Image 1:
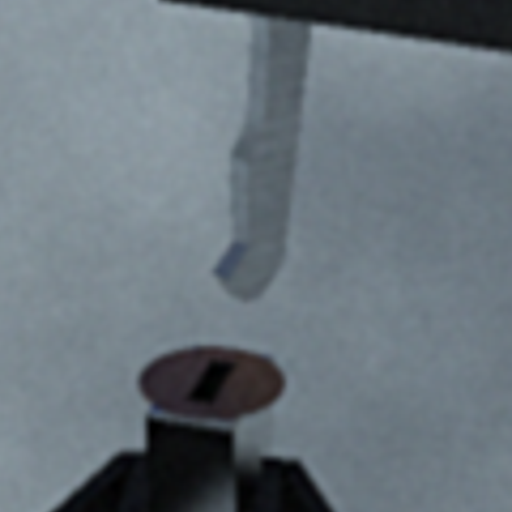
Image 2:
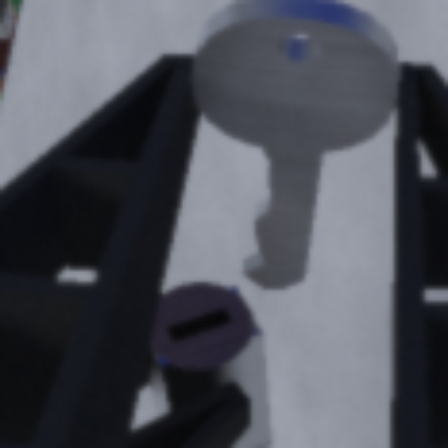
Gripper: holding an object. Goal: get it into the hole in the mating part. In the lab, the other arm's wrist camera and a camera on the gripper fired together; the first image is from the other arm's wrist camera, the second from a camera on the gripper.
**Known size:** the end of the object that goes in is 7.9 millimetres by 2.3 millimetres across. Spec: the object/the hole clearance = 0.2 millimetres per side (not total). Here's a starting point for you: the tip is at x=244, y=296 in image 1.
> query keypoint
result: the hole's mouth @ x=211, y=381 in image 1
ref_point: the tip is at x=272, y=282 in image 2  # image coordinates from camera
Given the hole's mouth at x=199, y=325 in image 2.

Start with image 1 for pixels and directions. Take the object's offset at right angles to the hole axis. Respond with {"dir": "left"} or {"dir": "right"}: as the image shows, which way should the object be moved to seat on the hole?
{"dir": "left"}

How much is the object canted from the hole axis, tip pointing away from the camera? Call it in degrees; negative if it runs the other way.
-2

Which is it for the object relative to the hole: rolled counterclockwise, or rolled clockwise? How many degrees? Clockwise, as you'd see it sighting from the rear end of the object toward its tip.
clockwise, 29°

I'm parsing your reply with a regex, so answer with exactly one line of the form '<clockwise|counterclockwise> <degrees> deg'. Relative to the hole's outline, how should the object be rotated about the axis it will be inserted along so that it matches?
counterclockwise 29 deg

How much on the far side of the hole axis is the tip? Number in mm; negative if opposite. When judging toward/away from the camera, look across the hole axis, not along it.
10

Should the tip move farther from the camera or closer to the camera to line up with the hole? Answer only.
closer

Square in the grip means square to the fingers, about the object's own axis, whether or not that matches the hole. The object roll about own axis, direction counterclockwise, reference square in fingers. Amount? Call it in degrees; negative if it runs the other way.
0

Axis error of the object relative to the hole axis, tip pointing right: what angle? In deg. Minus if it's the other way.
-5

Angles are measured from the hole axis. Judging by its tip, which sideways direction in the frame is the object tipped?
Left

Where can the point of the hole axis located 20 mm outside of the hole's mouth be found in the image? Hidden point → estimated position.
x=211, y=185

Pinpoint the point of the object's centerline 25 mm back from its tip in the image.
x=272, y=52

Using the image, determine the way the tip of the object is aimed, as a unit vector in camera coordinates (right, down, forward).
[-0.10, 0.96, 0.24]

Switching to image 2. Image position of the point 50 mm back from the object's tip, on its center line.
x=302, y=17

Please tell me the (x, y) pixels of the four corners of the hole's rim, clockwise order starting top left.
x=165, y=327, x=225, y=306, x=233, y=321, x=173, y=343

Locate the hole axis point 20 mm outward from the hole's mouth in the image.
x=186, y=234

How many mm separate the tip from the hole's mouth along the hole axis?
4 mm

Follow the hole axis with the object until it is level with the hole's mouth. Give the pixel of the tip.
x=273, y=300

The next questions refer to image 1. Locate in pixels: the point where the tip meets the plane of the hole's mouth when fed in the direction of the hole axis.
x=244, y=333
